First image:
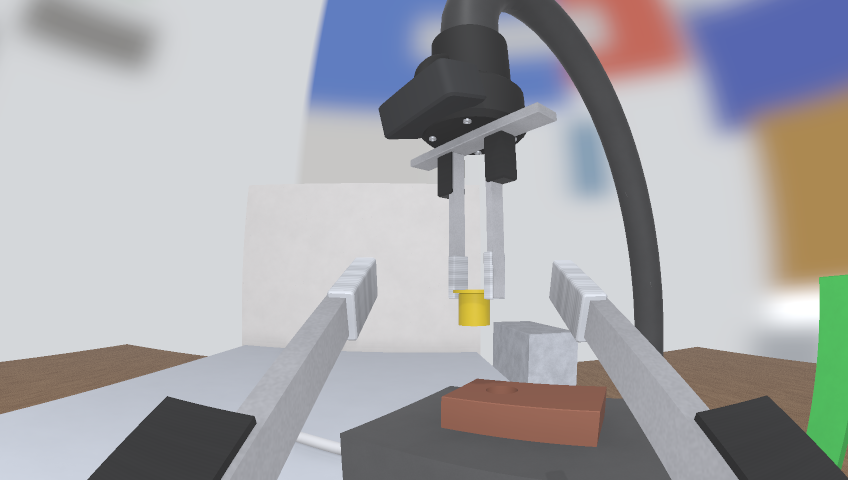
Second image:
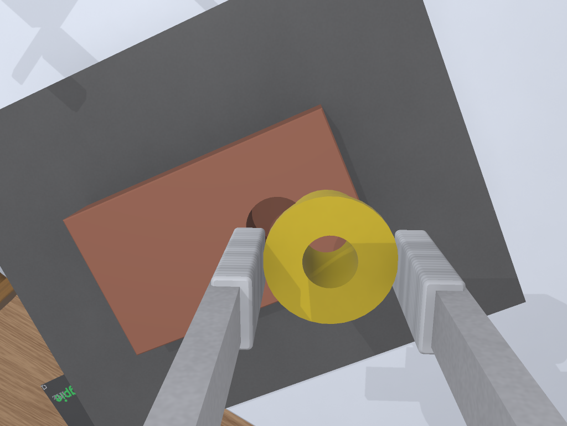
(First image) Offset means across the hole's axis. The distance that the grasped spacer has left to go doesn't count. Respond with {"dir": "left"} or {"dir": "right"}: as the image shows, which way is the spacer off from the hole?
{"dir": "left"}
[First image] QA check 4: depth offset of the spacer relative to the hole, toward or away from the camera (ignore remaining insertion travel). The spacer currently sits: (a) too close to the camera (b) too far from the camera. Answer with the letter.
b
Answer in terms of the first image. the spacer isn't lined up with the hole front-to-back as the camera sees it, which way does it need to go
forward, toward the camera
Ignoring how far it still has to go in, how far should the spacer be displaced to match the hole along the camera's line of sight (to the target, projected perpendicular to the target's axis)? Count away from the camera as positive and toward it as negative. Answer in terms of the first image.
-1.3 mm
